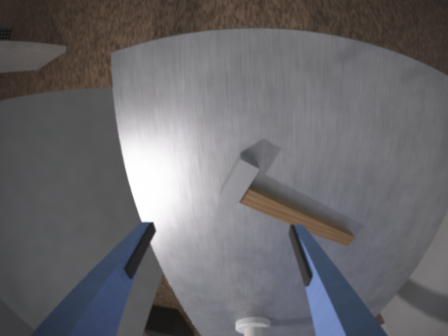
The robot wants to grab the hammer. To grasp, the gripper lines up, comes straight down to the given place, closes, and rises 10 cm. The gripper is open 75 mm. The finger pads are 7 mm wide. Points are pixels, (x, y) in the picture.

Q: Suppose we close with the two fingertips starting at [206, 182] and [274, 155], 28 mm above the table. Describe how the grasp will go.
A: The fingers miss it, and close on air.
